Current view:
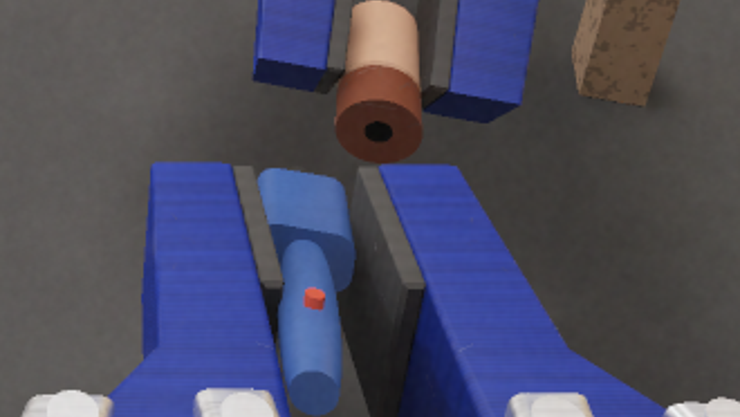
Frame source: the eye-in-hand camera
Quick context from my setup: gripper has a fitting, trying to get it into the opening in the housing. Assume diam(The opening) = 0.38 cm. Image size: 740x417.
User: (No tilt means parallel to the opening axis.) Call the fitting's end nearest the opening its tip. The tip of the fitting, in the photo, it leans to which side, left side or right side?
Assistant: left
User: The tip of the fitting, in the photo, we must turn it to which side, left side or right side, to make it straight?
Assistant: right
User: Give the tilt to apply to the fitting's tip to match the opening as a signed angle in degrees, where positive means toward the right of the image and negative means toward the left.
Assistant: +4°
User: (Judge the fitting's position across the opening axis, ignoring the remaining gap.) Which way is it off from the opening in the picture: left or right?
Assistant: Left
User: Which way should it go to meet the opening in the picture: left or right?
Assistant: Right
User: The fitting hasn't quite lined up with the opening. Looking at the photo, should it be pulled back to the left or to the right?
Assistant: It should be pulled back to the right.
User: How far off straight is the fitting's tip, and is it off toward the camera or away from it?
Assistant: 21°, away from the camera
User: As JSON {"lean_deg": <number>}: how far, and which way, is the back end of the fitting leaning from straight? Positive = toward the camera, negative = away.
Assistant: {"lean_deg": 21}
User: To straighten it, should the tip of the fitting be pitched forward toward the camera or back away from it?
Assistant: The tip should be pitched forward toward the camera.
